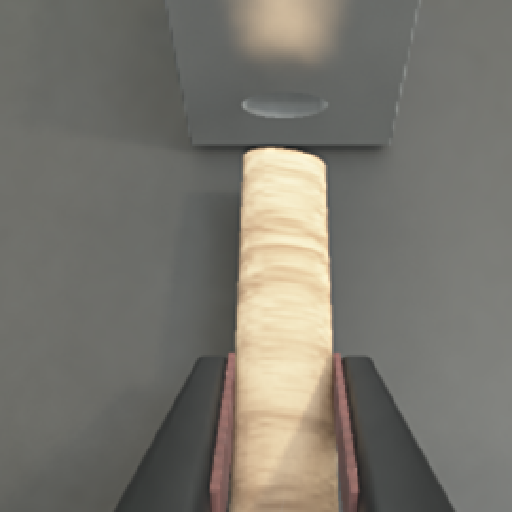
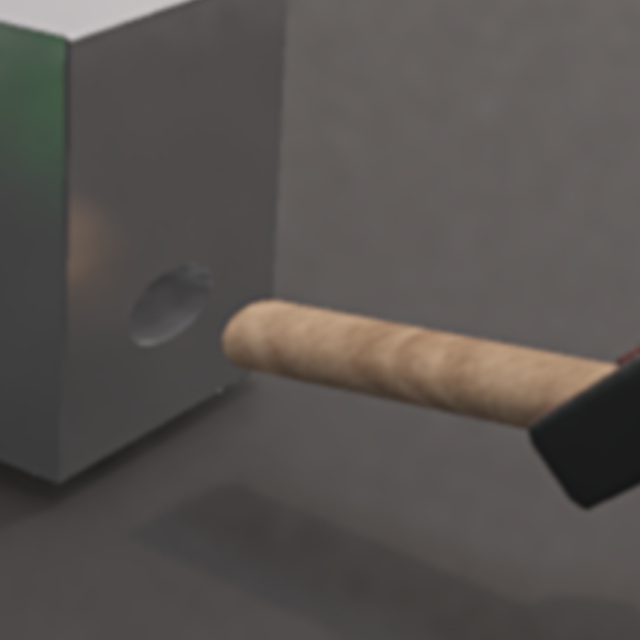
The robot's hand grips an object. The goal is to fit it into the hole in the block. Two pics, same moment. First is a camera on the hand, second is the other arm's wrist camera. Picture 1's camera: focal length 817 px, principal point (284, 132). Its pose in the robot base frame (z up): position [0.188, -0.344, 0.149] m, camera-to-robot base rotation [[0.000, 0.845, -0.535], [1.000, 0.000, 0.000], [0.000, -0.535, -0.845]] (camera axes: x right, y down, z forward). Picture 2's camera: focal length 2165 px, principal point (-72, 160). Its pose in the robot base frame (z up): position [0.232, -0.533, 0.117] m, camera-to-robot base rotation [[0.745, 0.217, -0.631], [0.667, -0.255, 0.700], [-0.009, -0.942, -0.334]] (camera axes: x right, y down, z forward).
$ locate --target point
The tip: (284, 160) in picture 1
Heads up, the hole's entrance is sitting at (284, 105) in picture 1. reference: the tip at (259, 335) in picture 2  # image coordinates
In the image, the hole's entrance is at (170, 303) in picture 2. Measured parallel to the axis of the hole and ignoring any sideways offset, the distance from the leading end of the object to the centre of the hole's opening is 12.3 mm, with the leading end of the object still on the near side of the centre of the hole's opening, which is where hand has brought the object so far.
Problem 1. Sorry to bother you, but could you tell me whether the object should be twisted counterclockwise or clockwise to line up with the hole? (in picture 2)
Counterclockwise

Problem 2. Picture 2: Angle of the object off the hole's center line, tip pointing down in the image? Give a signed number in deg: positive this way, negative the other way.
5

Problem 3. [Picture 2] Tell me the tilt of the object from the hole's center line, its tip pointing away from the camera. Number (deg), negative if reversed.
3

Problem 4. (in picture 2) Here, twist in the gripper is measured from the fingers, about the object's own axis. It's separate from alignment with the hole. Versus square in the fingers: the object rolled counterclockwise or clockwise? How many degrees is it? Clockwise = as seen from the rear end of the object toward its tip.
14 deg clockwise

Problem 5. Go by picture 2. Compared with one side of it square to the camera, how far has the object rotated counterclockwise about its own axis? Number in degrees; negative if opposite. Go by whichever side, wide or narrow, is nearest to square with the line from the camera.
11

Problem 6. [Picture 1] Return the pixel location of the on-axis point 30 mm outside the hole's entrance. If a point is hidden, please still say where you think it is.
(284, 247)

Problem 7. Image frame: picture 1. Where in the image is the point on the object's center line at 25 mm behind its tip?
(284, 281)

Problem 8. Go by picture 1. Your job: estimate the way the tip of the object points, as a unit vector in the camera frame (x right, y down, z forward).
[0.00, -0.78, 0.62]

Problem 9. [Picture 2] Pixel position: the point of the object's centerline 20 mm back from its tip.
(419, 367)

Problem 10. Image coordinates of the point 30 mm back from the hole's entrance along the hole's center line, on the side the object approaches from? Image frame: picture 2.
(400, 376)

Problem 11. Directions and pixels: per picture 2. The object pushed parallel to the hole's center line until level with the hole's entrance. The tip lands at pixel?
(170, 306)

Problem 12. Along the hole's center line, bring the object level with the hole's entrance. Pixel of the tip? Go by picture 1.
(284, 106)
